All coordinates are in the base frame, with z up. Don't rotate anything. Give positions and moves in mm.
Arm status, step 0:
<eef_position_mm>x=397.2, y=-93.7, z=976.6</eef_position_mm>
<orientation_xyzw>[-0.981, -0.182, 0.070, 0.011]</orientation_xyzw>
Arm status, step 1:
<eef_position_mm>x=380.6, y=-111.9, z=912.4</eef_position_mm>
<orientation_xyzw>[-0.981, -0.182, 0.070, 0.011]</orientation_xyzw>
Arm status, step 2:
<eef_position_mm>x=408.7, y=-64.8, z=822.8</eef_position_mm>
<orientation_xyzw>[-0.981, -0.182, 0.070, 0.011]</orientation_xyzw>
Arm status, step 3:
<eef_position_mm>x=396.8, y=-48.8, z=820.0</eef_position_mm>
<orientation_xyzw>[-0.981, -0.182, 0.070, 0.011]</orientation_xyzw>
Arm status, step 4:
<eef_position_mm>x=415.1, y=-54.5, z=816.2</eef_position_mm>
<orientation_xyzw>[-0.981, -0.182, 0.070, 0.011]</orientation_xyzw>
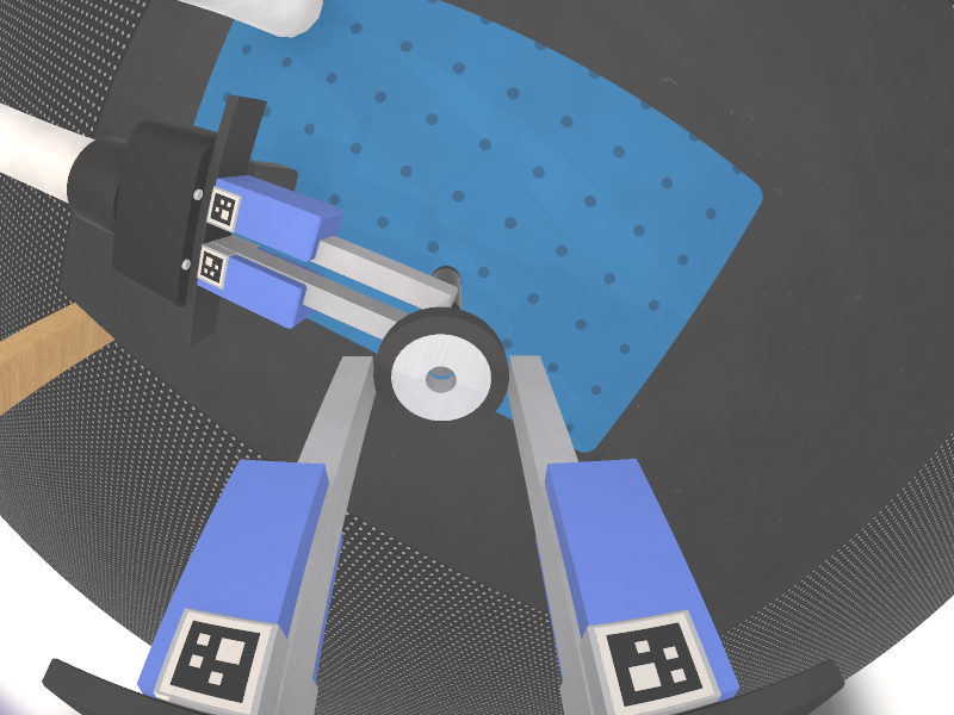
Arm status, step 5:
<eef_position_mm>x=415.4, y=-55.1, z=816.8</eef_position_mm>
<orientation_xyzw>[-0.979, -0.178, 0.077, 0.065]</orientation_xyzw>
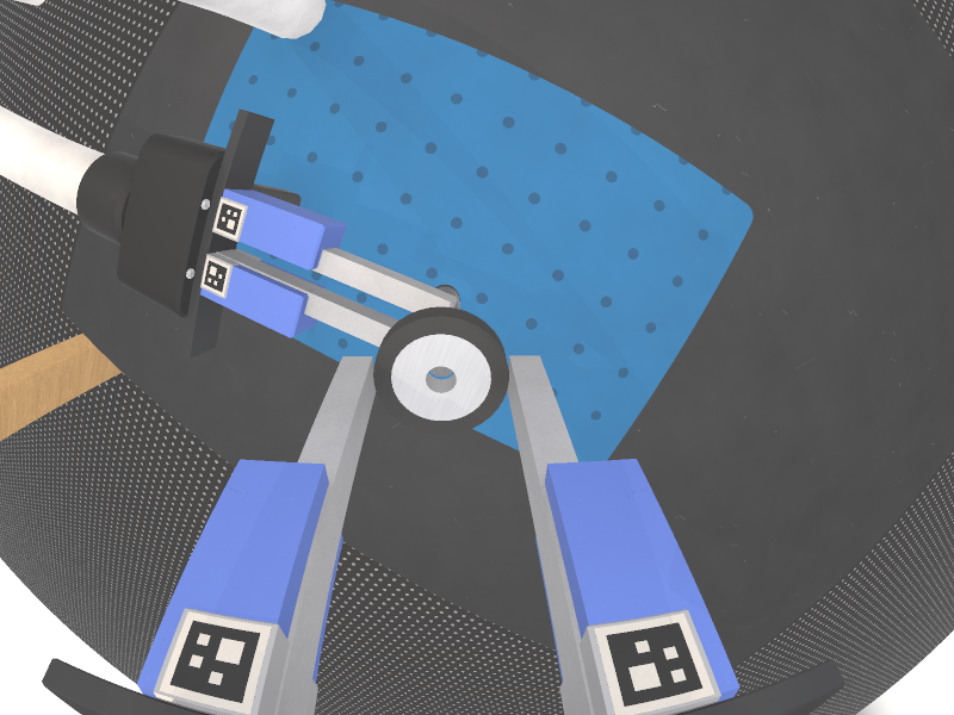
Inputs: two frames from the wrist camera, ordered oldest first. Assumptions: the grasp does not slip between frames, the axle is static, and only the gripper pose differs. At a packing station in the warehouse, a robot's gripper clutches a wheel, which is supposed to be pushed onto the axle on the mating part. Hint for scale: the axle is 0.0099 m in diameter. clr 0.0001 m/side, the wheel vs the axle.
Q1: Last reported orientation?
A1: [-0.979, -0.178, 0.077, 0.065]
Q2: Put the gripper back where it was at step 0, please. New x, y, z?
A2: x=397.2, y=-93.7, z=976.6
